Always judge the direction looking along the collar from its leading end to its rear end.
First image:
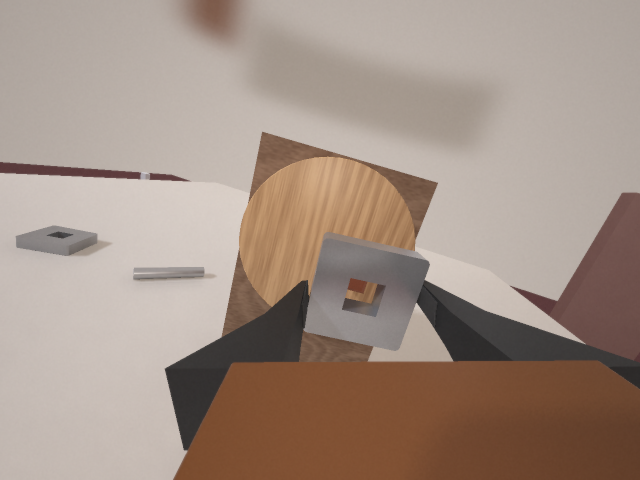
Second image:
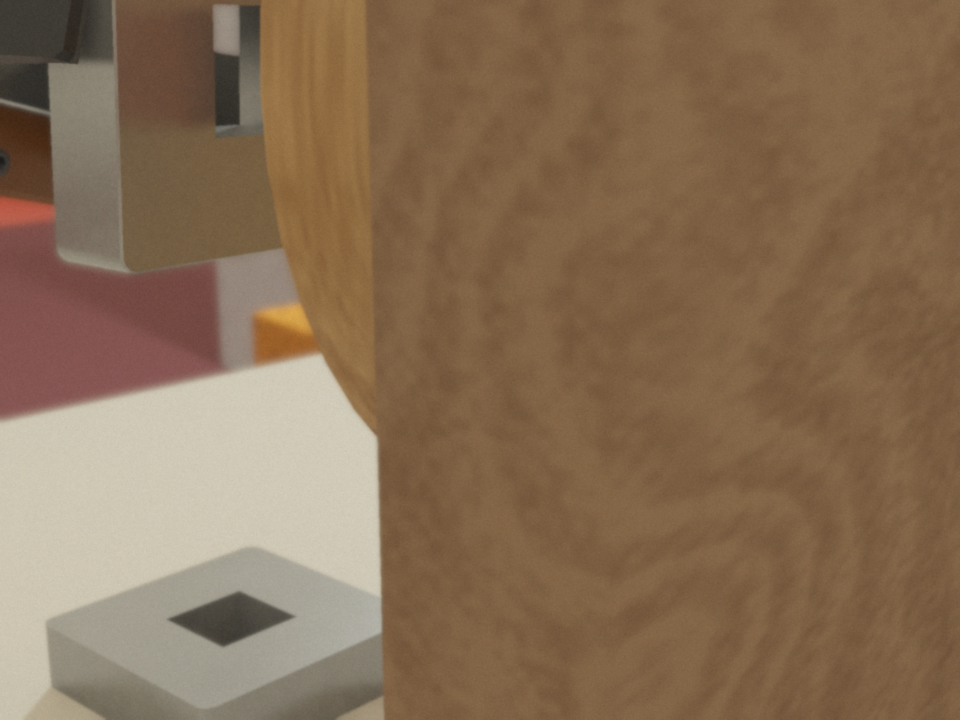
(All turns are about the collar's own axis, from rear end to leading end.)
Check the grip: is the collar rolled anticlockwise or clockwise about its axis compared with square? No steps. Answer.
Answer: anticlockwise
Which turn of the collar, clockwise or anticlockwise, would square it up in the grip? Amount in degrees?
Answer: clockwise, 15°
